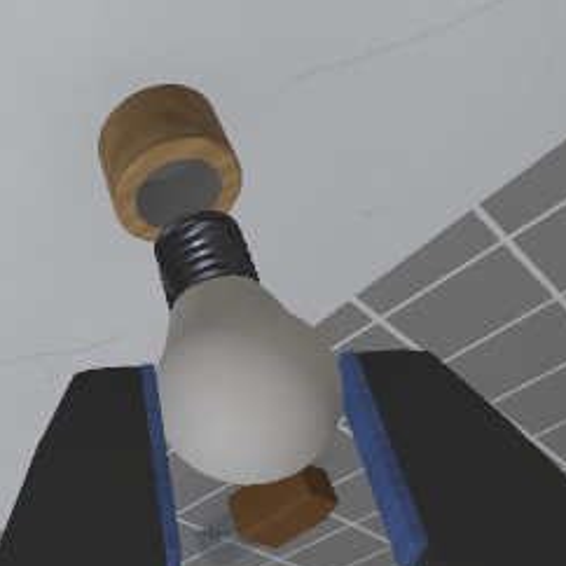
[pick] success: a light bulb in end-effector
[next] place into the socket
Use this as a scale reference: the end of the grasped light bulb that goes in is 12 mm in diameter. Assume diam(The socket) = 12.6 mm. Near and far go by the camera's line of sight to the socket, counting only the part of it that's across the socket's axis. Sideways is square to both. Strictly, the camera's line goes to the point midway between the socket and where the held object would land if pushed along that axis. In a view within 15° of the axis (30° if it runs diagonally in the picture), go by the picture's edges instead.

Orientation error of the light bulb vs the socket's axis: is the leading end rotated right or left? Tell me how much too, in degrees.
Right, 2 deg
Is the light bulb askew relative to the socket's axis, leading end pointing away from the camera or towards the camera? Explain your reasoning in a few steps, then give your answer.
If it were straight, the light bulb would be seen about 45° from end-on
It's seen about 48° from end-on
Its tail end leans 48 - 45 = 3° away from the camera, so its leading end points towards the camera
Answer: Towards
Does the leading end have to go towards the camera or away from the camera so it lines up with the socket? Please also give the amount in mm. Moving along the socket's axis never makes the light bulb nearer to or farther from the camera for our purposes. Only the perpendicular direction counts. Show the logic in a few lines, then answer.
Leading end at (196, 240), socket at (178, 195)
Gap along the axis ≈ 9.7 mm
Pushed straight in, it lands at (179, 196)
Its miss has a component of 1.0 px away from the camera
Scale that way ≈ 5.24 px/mm
Offset = 1.0 / 5.24 = 0.2 mm
Answer: Towards, 0.2 mm
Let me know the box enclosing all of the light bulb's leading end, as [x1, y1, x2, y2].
[154, 208, 238, 269]
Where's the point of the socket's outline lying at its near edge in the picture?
(166, 163)
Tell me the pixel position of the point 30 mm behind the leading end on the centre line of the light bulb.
(255, 427)
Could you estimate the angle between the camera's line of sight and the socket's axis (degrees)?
41 deg
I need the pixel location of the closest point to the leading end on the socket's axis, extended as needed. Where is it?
(195, 239)
